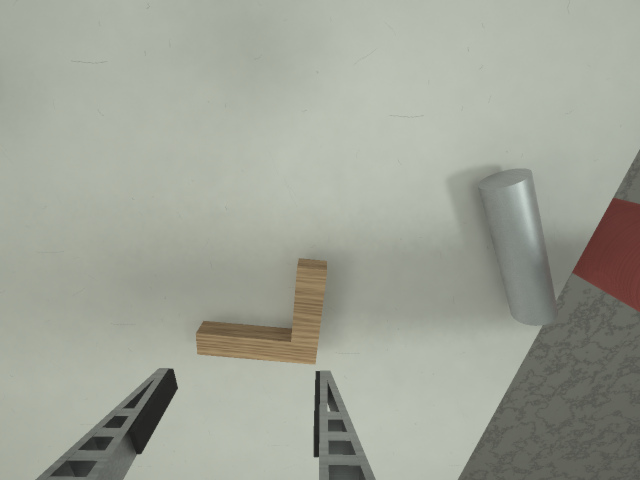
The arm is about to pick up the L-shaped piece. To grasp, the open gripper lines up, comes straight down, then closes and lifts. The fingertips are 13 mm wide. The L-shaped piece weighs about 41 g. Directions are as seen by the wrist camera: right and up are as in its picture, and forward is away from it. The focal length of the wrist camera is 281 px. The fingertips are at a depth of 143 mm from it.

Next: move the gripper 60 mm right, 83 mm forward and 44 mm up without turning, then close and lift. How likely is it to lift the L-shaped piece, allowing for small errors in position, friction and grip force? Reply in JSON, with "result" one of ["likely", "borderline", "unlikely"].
{"result": "unlikely"}

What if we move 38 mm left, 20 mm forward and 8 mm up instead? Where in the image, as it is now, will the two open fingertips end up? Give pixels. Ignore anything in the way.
(127, 347) and (249, 349)

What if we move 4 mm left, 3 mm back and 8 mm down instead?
(166, 396) and (308, 398)

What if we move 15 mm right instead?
(205, 378) and (345, 380)

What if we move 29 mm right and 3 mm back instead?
(230, 381) and (372, 383)
